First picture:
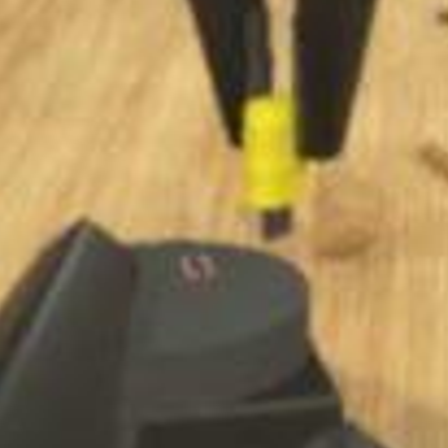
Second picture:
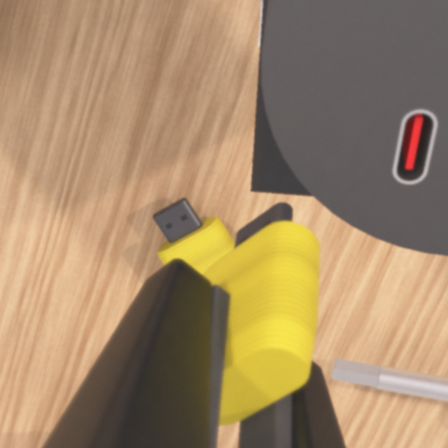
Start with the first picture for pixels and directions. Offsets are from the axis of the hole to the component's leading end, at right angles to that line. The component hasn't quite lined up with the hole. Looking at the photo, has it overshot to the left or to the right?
It has overshot to the right.
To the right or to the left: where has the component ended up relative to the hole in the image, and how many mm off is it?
To the right, 14.1 mm
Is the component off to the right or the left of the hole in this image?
The right
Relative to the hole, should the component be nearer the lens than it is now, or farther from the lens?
Nearer
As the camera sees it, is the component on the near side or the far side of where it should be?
the far side
